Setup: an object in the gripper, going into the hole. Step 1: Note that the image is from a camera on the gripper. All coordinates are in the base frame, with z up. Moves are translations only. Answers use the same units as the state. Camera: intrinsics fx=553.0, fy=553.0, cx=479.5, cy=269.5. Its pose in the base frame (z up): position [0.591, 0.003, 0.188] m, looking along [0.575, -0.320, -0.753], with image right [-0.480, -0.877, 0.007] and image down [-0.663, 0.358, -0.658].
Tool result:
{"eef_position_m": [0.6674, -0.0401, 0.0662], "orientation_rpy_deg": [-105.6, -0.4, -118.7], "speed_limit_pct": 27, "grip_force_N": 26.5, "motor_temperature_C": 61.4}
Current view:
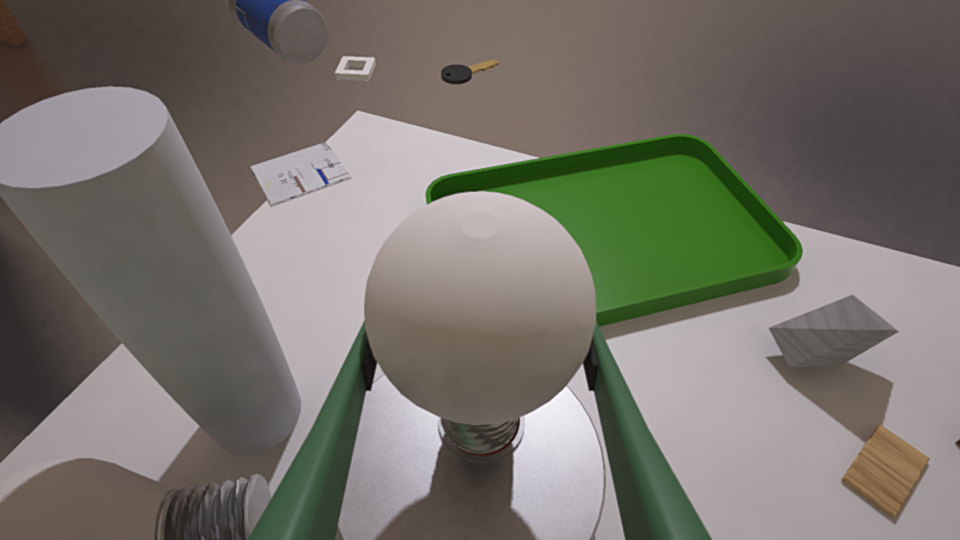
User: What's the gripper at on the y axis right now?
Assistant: -0.0401

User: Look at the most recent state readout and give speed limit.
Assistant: 27%

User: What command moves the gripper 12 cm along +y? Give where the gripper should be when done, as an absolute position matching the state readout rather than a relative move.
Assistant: [0.6674, 0.0799, 0.0662]
